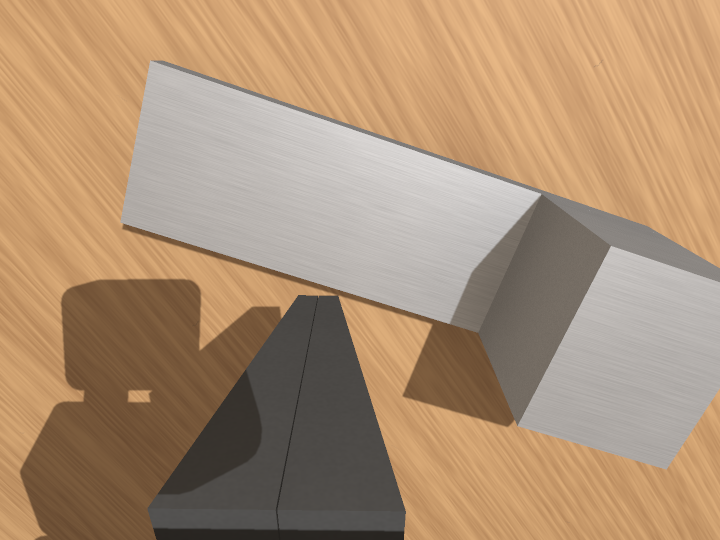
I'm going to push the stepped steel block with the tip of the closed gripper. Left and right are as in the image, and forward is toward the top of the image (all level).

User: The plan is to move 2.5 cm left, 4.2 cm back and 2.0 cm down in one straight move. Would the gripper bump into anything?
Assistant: No.

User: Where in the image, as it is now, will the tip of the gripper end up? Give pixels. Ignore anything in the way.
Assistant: (243, 416)

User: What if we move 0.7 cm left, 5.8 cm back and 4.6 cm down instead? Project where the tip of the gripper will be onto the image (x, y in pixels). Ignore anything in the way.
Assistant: (313, 410)

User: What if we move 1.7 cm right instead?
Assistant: (390, 318)
